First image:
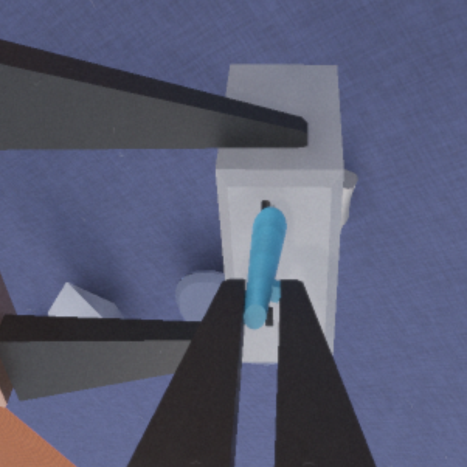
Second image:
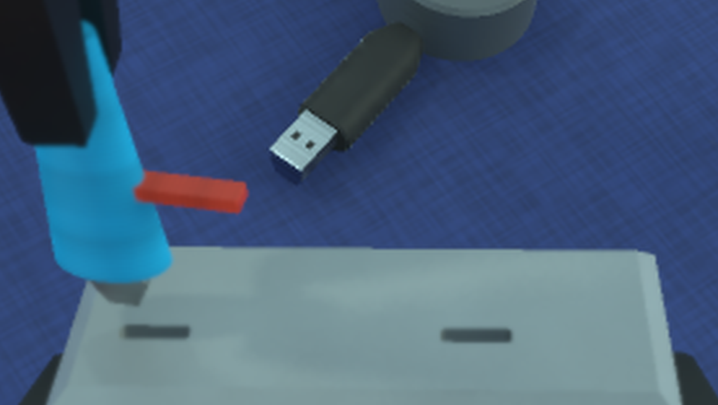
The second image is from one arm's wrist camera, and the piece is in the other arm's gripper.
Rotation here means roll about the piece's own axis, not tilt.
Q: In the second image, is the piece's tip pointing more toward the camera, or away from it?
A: Away
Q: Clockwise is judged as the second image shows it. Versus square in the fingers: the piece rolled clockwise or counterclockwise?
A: Clockwise
